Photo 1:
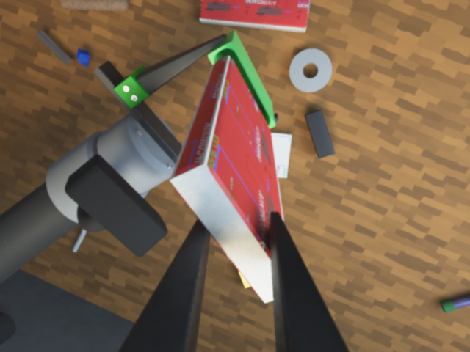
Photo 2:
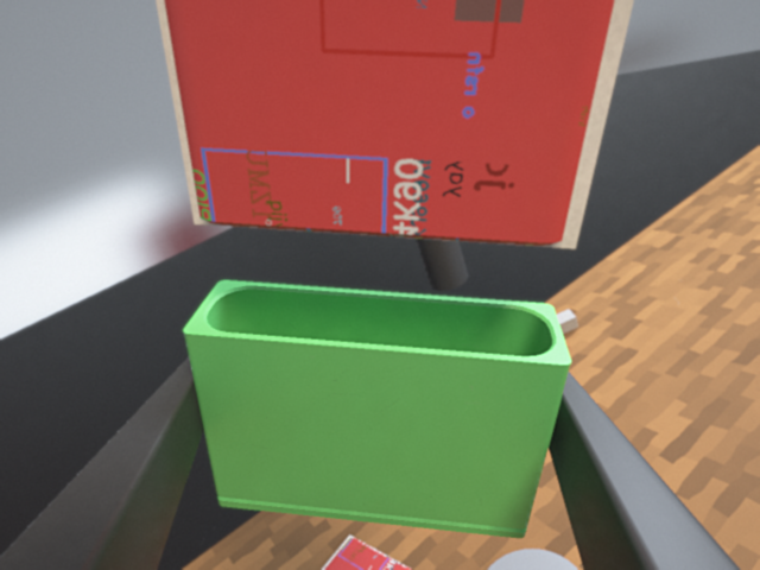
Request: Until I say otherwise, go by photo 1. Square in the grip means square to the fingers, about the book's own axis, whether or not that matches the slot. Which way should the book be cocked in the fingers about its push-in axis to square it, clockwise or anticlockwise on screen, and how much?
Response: clockwise, 29.8°
